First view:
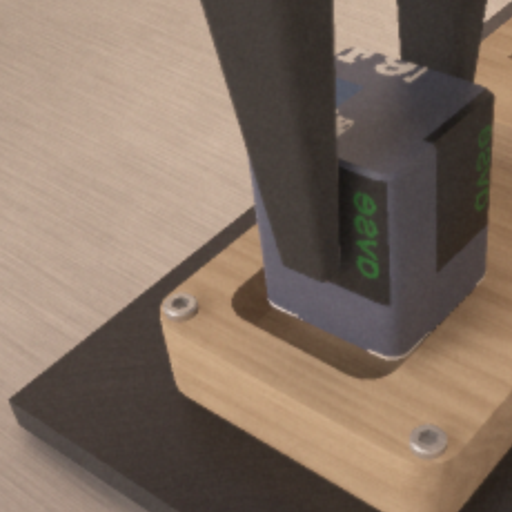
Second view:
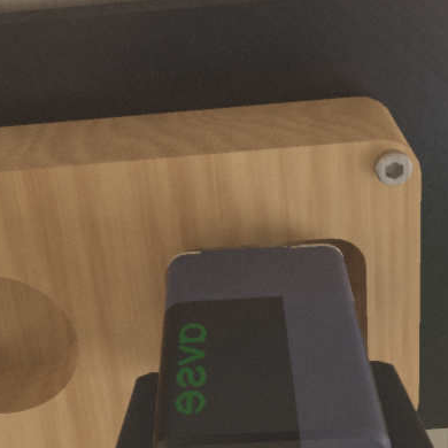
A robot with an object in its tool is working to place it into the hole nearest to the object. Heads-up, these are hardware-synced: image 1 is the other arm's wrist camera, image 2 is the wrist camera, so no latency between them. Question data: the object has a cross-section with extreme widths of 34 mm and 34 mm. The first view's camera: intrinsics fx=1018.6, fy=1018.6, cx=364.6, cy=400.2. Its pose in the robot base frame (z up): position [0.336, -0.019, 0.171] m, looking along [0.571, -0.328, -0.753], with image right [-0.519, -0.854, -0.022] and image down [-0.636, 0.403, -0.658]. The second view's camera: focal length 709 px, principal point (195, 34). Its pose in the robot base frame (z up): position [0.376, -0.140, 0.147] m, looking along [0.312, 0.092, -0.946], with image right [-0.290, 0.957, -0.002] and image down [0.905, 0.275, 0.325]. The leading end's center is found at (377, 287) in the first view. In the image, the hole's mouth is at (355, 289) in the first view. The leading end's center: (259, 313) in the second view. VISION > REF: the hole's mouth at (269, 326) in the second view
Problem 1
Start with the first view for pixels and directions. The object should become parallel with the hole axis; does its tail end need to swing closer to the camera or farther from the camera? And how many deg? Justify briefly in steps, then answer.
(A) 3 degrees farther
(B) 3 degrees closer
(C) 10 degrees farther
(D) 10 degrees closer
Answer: Leading end at (377, 287)
30 mm back along its center line: (372, 161)
If it were straight, that would be at (375, 165)
The difference has a component of 4.9 px farther from the camera
At about 3.28 px/mm, that's 4.9 / 3.28 = 1.5 mm
Its tail end leans asin(1.5 / 30) = 3° that way, so its leading end points closer to the camera
Answer: B
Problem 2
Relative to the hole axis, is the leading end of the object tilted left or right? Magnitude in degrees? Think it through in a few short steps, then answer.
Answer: Leading end at (377, 287)
30 mm back along its center line: (372, 161)
If it were straight, that would be at (375, 165)
The difference has a component of 3.4 px left
At about 5.48 px/mm, that's 3.4 / 5.48 = 0.6 mm
Its tail end leans asin(0.6 / 30) = 1° that way, so its leading end points right
Answer: right, 1 degree
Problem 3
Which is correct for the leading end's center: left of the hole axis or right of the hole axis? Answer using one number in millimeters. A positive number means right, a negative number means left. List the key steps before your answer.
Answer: Leading end at (377, 287), hole at (355, 289)
Gap along the axis ≈ 1.3 mm
Pushed straight in, it lands at (377, 292)
Its miss has a component of 22.8 px right
Scale that way ≈ 4.86 px/mm
Offset = 22.8 / 4.86 = 4.7 mm
Answer: 4.7
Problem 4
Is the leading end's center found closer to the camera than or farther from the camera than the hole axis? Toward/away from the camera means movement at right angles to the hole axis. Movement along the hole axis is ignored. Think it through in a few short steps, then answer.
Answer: The first view: leading end at (377, 287), hole at (355, 289)
The second view: leading end at (259, 313), hole at (269, 326)
Let g be the gap along the axis, d the offset away from the first view's camera, and s the offset to the right in the first view
s ≈ 4.7 mm
In the first view it looks 0.1 mm out along the axis: 0.74 g + 0.68 d - 0.01 s = 0.1
In the second view it looks -1.7 mm across the axis (right is positive): -0.82 d - 0.57 s = -1.7
Solving: g = 1.3 mm, d = -1.2 mm
Answer: closer
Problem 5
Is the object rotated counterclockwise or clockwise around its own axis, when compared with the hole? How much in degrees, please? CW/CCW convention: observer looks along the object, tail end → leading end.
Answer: 0 degrees
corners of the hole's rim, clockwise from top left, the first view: (217, 305), (336, 204), (489, 273), (376, 390)
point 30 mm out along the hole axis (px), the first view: (350, 168)
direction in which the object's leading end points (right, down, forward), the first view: [0.04, 0.69, 0.72]
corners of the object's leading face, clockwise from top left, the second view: (170, 253), (338, 243), (341, 369), (187, 377)
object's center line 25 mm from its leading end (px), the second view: (267, 422)
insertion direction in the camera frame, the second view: [0.00, -0.33, 0.95]
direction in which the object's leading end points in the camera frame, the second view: [0.02, -0.37, 0.93]
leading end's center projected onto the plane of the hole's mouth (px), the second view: (258, 309)
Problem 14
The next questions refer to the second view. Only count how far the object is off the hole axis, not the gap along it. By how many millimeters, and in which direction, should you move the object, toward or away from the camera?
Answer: 4.5 mm away from the camera
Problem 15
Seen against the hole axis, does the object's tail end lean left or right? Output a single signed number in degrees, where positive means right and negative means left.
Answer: -2
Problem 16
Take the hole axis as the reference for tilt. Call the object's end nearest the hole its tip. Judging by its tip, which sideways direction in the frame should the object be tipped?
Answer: Left
